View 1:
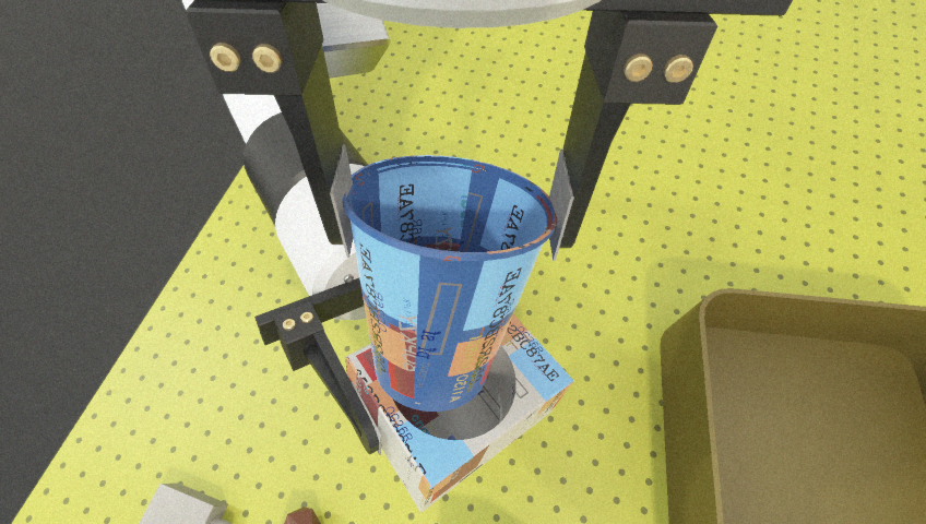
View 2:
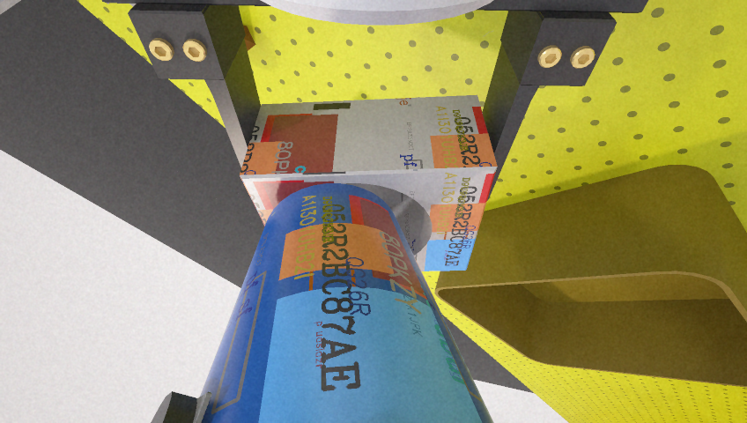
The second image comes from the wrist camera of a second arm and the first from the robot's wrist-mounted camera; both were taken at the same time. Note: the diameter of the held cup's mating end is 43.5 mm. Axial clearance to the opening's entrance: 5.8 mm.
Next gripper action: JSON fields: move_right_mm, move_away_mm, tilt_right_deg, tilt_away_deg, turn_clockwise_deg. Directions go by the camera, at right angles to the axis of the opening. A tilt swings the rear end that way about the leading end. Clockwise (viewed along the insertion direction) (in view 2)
{"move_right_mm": 8.2, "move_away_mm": 4.8, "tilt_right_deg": -6, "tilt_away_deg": 14, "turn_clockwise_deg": 0}
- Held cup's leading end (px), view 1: (431, 365)
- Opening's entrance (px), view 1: (453, 375)
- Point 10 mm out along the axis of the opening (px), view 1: (456, 363)
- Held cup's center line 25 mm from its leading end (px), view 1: (437, 317)
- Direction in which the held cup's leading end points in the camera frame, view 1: [-0.12, 0.83, 0.55]
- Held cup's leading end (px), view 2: (332, 237)
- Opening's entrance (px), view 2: (357, 233)
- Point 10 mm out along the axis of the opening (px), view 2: (356, 257)
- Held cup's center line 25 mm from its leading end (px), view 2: (335, 299)
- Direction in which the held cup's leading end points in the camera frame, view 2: [-0.12, -0.62, 0.77]
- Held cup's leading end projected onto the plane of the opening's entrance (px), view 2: (334, 223)
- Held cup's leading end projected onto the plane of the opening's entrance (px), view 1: (429, 372)
